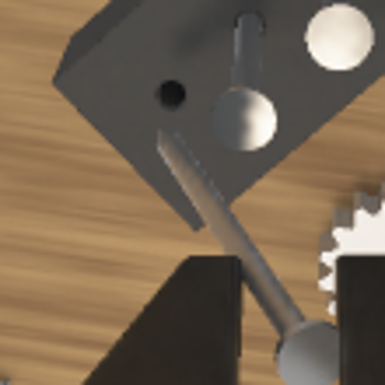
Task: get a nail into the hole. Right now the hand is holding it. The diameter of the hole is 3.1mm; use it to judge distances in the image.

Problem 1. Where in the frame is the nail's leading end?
x=160, y=129
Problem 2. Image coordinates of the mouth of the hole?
x=171, y=94
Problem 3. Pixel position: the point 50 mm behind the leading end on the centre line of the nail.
x=304, y=344
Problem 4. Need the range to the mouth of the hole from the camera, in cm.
19.7 cm
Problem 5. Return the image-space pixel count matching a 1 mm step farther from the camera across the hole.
8.6
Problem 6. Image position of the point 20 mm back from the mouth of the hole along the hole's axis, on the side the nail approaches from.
x=160, y=151
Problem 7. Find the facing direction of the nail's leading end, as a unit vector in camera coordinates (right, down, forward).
[-0.28, -0.43, 0.86]
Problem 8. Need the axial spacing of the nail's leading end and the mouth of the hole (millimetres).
13.0 mm
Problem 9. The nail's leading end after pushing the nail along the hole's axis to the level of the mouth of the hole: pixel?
x=167, y=94
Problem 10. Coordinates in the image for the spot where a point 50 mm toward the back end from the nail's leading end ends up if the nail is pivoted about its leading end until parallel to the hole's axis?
x=119, y=322
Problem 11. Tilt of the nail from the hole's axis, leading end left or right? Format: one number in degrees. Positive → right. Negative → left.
-17
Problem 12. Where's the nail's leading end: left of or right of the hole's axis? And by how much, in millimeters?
left, 0.5 mm
